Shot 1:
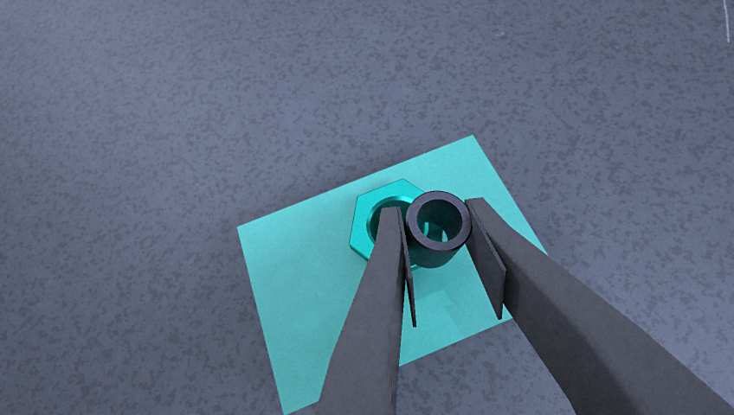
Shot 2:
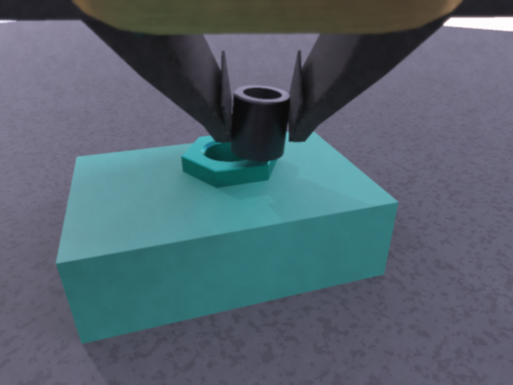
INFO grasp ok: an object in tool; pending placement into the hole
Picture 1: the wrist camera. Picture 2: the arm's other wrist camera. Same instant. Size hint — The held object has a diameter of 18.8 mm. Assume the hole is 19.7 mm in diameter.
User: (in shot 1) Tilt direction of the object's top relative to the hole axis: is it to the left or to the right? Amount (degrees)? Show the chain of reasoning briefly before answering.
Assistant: Leading end at (428, 240)
10 mm back along its center line: (433, 231)
If it were straight, that would be at (430, 231)
The difference has a component of 3.0 px to the right
At about 3.3 px/mm, that's 3.0 / 3.3 = 0.9 mm
Its top leans asin(0.9 / 10) = 5° that way, so its leading end points to the left
Final answer: 5° right
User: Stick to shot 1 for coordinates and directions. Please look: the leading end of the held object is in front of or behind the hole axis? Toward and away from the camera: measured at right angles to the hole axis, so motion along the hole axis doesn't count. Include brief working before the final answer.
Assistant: Shot 1: leading end at (428, 240), hole at (397, 224)
Shot 2: leading end at (257, 149), hole at (231, 149)
Let g be the gap along the axis, d the offset away from shot 1's camera, and s the offset to the right in shot 1
s ≈ 11.0 mm
In shot 1 it looks -5.9 mm out along the axis: 0.34 g + 0.93 d - 0.12 s = -5.9
In shot 2 it looks -0.4 mm out along the axis: 0.92 g + 0.38 d - 0.1 s = -0.4
Solving: g = 3.3 mm, d = -6.1 mm
Final answer: in front
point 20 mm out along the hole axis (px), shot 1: (396, 201)
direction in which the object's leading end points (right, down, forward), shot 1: [0.01, 0.38, 0.93]
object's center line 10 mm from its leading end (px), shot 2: (259, 122)
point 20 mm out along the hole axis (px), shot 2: (229, 95)
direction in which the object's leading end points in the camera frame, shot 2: [-0.09, 0.86, 0.50]
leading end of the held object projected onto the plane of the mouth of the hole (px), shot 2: (257, 158)
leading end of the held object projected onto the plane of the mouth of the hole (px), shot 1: (427, 243)
